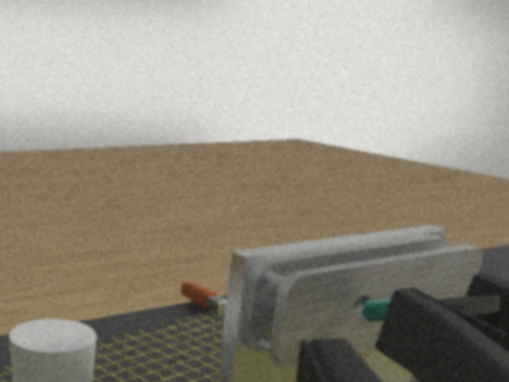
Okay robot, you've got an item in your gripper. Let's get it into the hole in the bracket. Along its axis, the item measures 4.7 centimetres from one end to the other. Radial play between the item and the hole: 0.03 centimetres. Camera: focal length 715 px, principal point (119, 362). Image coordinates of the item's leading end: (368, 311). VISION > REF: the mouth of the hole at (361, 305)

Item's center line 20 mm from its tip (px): (413, 309)
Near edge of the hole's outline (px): (355, 302)
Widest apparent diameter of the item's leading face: 20 px
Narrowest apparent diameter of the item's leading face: 14 px
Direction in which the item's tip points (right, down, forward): [-0.48, -0.04, 0.88]
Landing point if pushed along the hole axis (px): (357, 306)
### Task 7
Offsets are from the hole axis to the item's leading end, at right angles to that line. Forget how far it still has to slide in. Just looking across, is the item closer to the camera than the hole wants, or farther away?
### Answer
closer
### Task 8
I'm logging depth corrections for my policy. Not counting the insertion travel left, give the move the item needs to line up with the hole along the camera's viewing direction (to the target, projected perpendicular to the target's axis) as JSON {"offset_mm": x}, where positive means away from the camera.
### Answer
{"offset_mm": 2.1}
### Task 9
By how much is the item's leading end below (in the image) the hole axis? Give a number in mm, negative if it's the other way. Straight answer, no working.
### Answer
0.9
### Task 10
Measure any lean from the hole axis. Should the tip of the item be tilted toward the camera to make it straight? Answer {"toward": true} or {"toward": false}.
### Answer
{"toward": true}
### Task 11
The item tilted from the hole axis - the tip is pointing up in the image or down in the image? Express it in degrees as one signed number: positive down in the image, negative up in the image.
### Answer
19
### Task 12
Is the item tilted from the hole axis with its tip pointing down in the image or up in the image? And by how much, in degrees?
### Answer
19° down
